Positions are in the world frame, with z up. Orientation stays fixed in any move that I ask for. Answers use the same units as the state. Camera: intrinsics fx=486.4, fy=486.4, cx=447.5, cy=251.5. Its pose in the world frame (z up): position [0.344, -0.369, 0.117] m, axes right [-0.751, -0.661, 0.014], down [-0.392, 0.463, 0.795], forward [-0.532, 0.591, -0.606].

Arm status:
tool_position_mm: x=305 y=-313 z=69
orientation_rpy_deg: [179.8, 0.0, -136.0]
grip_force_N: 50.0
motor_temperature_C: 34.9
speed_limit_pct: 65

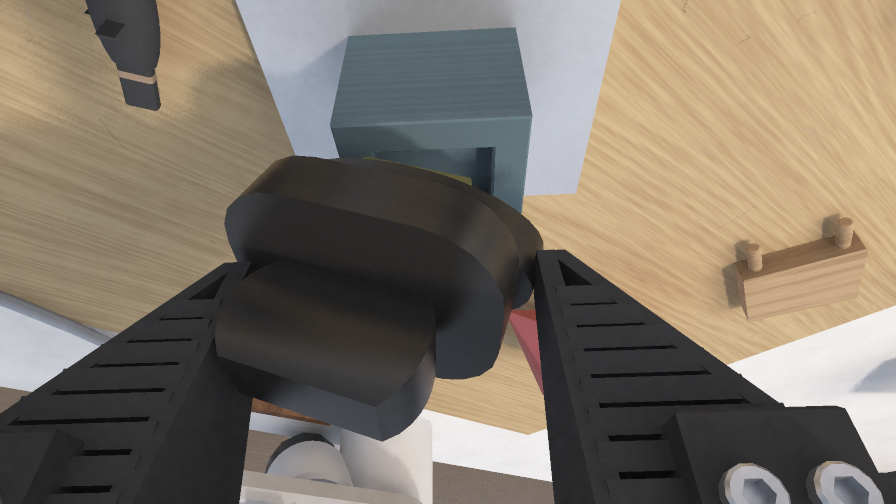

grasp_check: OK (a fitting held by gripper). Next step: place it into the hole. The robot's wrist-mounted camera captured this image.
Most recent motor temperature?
34.9 C
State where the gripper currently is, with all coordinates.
x=305 y=-313 z=69
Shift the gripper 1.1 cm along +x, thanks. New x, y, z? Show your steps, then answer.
Now at x=305 y=-313 z=69
Move by x=11 y=0 z=0
x: 305 + 11 = 316
y: -313 + 0 = -313
z: 69 + 0 = 69
So: x=316 y=-313 z=69
